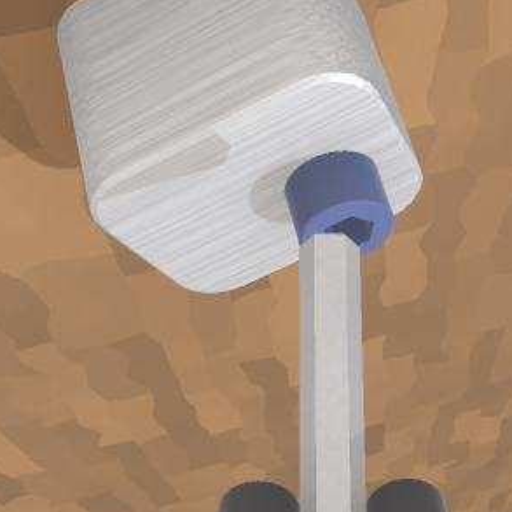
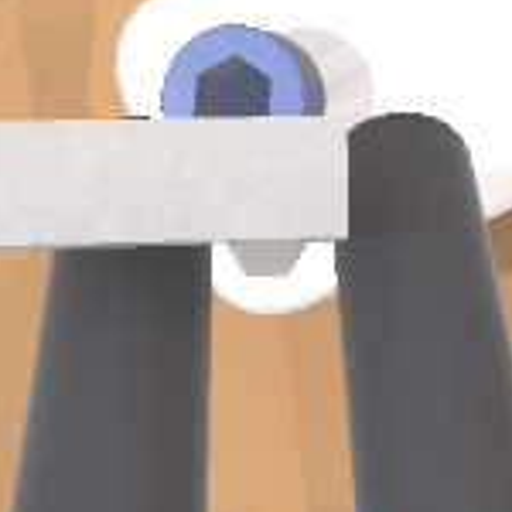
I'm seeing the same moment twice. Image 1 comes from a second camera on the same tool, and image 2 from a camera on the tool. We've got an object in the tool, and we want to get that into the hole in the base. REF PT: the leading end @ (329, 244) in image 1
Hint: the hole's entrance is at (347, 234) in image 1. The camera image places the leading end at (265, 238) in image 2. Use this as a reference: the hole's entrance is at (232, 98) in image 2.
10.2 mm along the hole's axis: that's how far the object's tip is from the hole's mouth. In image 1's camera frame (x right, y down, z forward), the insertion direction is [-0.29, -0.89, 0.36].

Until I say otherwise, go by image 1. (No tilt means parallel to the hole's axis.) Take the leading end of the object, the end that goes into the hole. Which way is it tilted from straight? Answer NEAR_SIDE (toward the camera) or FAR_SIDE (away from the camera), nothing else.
NEAR_SIDE
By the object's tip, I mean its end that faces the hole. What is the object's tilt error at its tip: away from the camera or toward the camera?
The tip is off by 4° toward the camera.
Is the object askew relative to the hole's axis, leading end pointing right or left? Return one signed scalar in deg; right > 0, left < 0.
15
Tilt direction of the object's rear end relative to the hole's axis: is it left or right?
Left
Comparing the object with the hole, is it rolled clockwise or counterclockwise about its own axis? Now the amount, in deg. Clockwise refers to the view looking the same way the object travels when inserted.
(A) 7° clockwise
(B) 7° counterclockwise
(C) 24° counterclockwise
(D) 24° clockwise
D
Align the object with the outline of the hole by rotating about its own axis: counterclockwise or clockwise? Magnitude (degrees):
Counterclockwise, 24°
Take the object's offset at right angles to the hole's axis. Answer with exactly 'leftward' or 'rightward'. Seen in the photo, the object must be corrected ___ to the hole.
rightward
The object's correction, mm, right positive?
3.0 mm
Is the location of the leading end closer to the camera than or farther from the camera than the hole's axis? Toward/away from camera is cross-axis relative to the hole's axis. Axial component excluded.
Closer
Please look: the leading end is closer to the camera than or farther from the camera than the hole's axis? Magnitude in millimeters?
Closer, 14.4 mm
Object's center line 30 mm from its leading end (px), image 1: (332, 459)
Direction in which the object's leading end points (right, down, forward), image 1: [-0.04, -0.96, 0.29]
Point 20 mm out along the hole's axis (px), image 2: (175, 90)
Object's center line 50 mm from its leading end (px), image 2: (274, 186)
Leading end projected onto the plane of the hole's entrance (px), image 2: (289, 233)
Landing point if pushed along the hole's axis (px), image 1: (311, 184)
